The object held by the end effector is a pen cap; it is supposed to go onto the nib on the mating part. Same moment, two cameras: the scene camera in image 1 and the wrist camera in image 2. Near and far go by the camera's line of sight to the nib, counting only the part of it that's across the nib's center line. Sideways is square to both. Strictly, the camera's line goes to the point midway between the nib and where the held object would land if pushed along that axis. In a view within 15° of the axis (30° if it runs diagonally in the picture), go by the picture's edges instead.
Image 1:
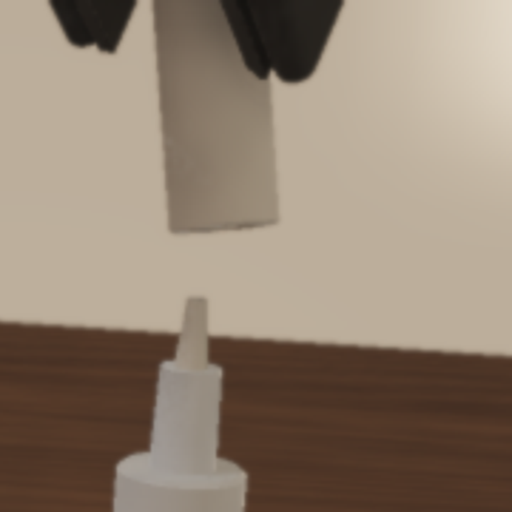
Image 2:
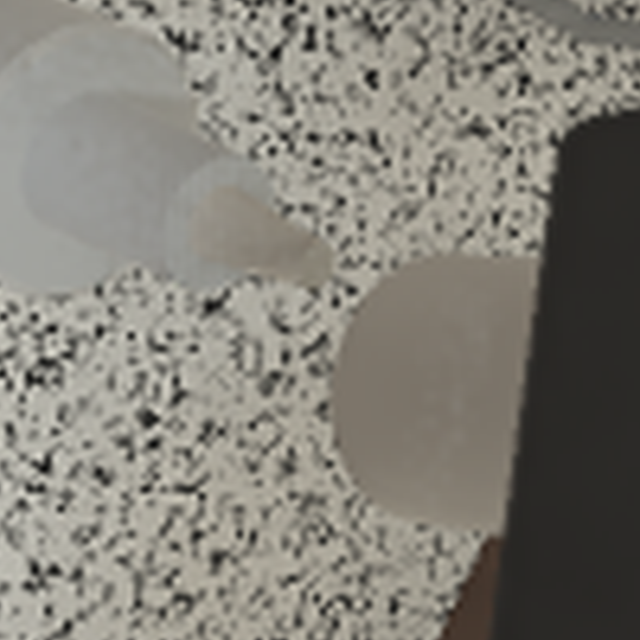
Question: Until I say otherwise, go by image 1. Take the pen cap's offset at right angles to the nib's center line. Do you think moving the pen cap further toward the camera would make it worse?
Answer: Yes
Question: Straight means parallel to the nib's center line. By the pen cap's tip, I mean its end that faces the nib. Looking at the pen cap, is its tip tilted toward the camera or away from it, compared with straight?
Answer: toward
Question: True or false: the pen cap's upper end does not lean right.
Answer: true
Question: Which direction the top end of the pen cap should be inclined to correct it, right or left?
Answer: It should be inclined to the right.
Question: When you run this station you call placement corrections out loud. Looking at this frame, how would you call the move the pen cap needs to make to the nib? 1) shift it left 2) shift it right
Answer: 1
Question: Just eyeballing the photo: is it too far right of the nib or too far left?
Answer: It's too far right.
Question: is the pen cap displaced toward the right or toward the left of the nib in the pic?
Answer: toward the right
